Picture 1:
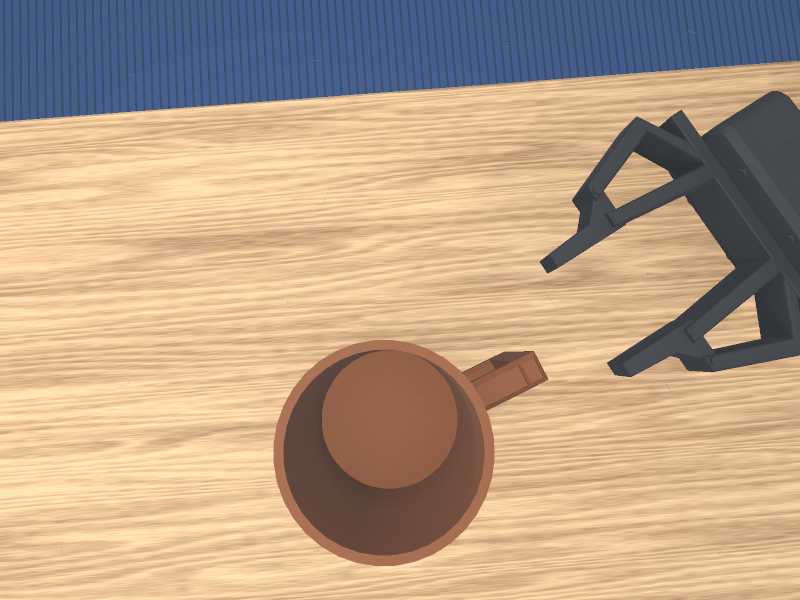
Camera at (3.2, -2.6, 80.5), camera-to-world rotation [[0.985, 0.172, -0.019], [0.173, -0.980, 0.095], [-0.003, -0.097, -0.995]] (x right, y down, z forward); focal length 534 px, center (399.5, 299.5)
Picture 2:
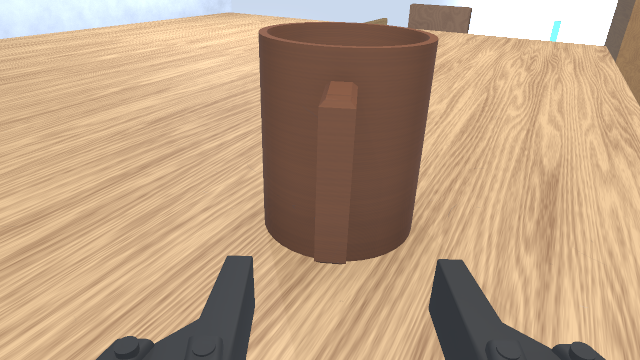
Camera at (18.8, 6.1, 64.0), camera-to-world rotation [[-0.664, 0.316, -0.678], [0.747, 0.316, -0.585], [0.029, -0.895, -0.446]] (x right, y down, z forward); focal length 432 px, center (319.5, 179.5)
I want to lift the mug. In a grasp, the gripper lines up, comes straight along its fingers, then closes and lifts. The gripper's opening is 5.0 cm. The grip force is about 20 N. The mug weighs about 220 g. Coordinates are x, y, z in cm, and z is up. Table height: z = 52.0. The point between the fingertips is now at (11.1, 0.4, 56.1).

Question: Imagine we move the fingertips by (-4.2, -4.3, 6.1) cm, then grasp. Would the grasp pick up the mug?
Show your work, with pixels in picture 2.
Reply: Open fingertips: (257, 24) and (404, 28)
Their height above the table: 10.2 cm
Way in: clear.
Between the pads: nothing. They close 0.4 cm short of it.
Answer: No
